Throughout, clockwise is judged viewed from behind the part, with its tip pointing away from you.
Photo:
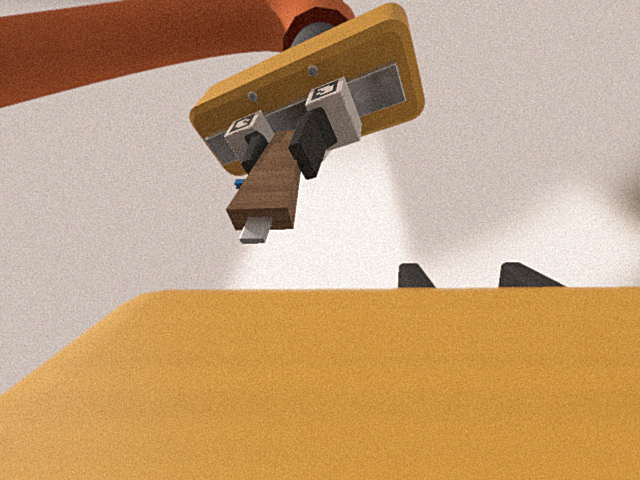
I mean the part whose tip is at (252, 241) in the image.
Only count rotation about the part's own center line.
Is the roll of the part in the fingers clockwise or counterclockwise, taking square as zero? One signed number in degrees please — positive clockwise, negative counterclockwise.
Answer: -15

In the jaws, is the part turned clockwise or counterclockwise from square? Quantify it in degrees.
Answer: Counterclockwise, 15°
